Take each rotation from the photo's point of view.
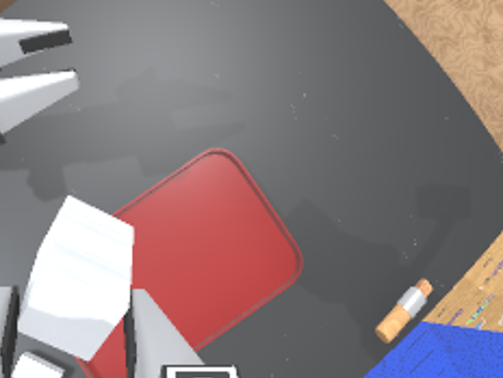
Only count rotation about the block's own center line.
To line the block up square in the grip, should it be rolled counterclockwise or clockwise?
counterclockwise
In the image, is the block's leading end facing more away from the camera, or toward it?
away
